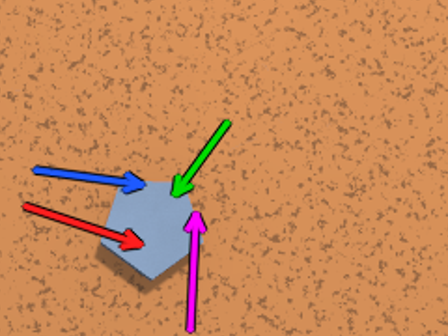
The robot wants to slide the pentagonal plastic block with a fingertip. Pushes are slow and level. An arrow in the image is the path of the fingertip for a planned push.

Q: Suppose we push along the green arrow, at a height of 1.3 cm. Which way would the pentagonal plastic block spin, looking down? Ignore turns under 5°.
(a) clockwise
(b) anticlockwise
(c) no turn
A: c
